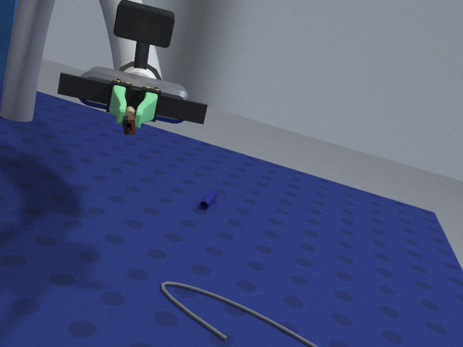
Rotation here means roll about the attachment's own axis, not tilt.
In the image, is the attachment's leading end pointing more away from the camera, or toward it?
toward
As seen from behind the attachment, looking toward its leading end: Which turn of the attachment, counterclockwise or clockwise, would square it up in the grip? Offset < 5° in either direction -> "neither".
counterclockwise
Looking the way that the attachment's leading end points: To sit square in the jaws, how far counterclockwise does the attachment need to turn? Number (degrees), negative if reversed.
14
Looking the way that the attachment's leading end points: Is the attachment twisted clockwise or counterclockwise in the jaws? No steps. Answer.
clockwise
